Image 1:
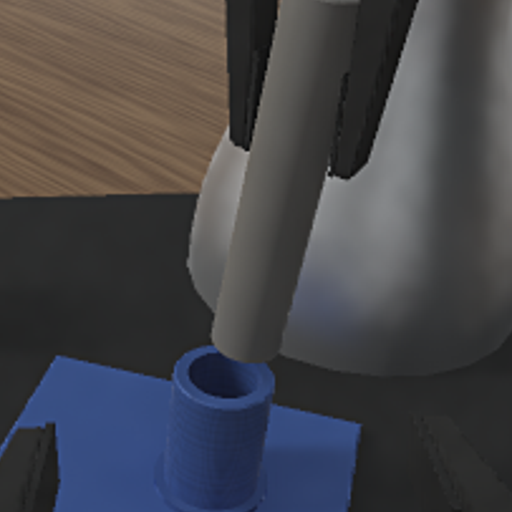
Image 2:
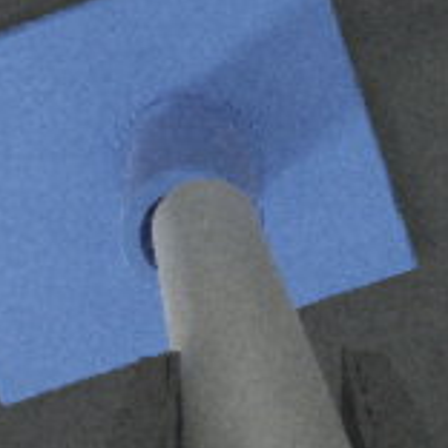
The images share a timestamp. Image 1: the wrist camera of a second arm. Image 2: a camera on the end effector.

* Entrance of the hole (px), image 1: [224, 374]
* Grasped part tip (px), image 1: [245, 340]
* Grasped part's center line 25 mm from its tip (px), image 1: [272, 229]
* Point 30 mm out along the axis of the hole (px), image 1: [242, 238]
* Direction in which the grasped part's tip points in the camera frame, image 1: [-0.15, 0.81, 0.57]
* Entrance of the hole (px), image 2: [192, 236]
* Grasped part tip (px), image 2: [205, 228]
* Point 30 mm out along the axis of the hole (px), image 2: [197, 347]
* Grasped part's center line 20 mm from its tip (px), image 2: [225, 299]
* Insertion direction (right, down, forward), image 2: [-0.03, -0.35, 0.94]
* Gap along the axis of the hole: 0.7 cm
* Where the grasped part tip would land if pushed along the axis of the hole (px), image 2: [203, 208]
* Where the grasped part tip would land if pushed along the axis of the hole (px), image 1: [241, 368]
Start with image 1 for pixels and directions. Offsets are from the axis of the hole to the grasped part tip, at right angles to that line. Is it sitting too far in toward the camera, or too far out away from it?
Too far out away from it
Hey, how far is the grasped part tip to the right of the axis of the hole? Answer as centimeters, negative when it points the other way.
0.3
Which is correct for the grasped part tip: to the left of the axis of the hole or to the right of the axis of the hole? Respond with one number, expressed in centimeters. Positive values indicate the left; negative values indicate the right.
-0.3
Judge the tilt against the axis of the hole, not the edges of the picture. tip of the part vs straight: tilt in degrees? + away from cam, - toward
+2°
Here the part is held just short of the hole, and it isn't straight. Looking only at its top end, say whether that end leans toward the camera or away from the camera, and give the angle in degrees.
Toward the camera, 2°
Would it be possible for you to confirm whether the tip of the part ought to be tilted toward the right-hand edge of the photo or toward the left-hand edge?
It ought to be tilted toward the right-hand edge.
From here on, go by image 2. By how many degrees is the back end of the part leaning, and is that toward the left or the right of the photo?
4°, toward the right.
